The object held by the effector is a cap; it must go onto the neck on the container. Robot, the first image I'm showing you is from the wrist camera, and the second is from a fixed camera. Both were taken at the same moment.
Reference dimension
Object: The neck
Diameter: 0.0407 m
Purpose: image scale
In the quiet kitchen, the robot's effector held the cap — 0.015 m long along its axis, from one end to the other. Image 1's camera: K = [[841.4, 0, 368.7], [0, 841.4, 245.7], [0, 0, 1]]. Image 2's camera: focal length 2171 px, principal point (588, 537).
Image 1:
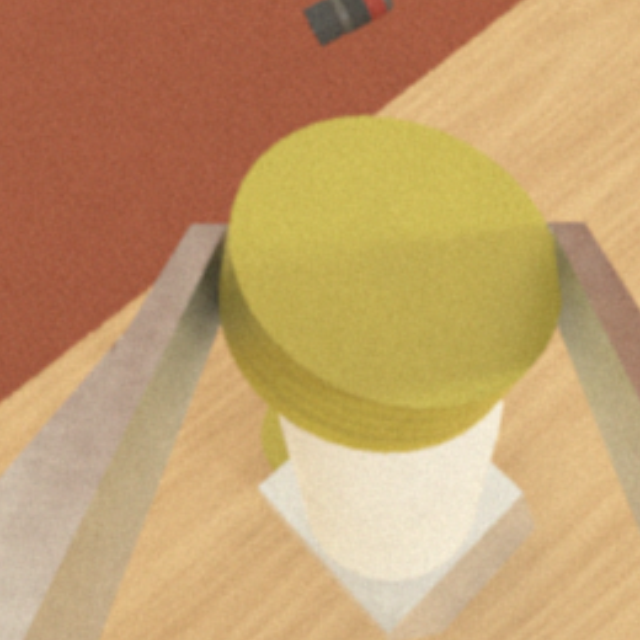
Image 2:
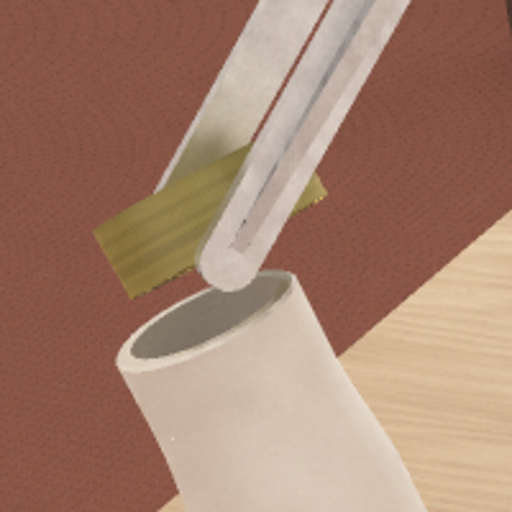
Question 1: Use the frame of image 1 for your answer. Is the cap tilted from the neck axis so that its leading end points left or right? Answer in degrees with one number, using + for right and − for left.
-15
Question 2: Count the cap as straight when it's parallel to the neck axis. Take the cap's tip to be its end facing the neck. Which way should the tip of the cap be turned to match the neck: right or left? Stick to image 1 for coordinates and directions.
Right
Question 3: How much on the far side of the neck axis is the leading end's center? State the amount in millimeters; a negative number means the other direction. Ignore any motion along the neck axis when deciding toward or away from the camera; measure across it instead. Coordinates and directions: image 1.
-10.8
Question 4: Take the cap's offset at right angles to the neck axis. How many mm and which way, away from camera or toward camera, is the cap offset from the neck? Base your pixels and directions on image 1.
10.8 mm toward the camera.
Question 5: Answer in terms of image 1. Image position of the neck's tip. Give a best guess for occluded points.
(389, 280)
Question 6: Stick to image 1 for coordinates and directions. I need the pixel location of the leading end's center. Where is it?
(373, 304)
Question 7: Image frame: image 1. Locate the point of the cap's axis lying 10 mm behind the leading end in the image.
(391, 268)
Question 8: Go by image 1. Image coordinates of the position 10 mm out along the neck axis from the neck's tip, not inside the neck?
(389, 246)
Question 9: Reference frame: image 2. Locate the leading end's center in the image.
(230, 247)
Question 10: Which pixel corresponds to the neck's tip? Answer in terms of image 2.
(204, 316)
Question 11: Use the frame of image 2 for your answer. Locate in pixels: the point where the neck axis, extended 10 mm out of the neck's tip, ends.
(182, 274)
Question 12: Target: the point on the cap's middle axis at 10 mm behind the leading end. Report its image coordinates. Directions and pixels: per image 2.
(205, 203)
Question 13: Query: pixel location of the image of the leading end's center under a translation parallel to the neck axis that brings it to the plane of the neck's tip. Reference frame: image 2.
(253, 294)
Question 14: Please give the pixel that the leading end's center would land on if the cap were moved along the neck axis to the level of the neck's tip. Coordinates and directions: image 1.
(374, 339)
